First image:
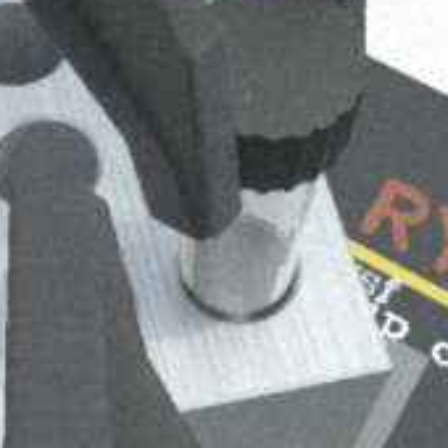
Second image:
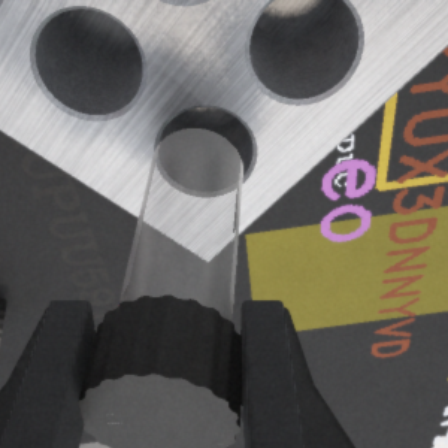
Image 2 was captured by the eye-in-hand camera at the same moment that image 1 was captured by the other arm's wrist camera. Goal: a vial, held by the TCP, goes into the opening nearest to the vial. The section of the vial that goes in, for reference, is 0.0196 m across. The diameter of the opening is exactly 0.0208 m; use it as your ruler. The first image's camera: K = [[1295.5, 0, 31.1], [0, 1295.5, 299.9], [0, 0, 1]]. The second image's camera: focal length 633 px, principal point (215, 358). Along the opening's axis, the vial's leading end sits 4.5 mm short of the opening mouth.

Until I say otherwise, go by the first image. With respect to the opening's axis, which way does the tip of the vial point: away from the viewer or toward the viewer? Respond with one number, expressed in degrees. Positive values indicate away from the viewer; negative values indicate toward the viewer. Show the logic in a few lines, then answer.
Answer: Tip at (236, 263)
50 mm back along its center line: (263, 116)
If it were straight, that would be at (271, 94)
The difference has a component of 22.4 px toward the viewer
At about 5.86 px/mm, that's 22.4 / 5.86 = 3.8 mm
Its tail end leans asin(3.8 / 50) = 4° that way, so its tip points away from the viewer
Answer: 4
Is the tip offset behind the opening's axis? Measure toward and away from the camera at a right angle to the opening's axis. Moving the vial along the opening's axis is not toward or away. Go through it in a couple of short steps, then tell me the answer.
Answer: The first image: tip at (236, 263), opening at (238, 268)
The second image: tip at (197, 167), opening at (205, 154)
Let g be the gap along the axis, d the offset away from the first image's camera, and s the offset to the right in the first image
s ≈ -0.5 mm
In the first image it looks 0.8 mm out along the axis: 0.48 g + 0.88 d = 0.8
In the second image it looks 2.6 mm out along the axis: 0.54 g - 0.37 d + 0.76 s = 2.6
Solving: g = 4.5 mm, d = -1.5 mm
Answer: No
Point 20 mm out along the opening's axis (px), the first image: (250, 210)
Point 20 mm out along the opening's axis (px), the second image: (204, 211)
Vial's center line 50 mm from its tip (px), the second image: (170, 347)
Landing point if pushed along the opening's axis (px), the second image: (198, 155)
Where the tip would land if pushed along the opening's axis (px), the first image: (233, 275)
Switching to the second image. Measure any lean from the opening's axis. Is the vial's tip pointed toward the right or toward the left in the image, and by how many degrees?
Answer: Toward the right, 4°
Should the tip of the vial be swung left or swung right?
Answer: It should be swung left.
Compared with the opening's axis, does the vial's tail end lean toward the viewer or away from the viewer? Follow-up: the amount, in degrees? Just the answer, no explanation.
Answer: Away, 1 degree
